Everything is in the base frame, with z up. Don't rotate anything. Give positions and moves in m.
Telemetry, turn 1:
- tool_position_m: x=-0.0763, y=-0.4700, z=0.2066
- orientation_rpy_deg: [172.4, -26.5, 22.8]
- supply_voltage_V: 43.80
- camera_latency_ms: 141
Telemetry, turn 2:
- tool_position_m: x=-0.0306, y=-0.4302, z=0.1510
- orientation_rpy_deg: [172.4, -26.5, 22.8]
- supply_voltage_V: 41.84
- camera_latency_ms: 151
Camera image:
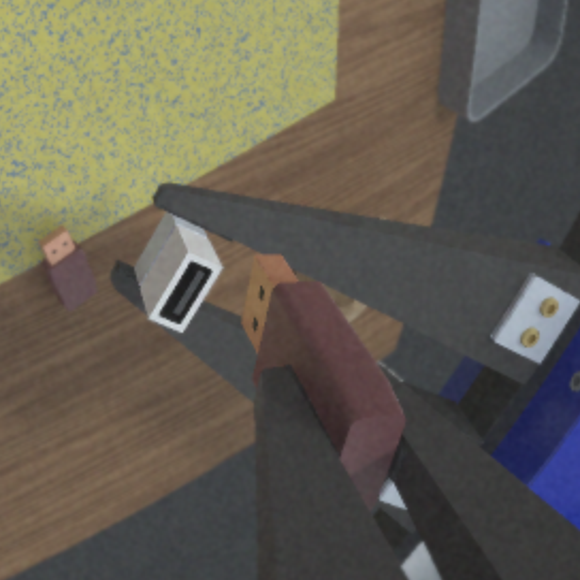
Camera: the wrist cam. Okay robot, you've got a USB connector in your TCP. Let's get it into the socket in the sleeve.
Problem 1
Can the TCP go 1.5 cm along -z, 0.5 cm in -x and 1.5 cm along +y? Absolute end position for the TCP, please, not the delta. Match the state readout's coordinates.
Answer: x=-0.0356, y=-0.4152, z=0.1360
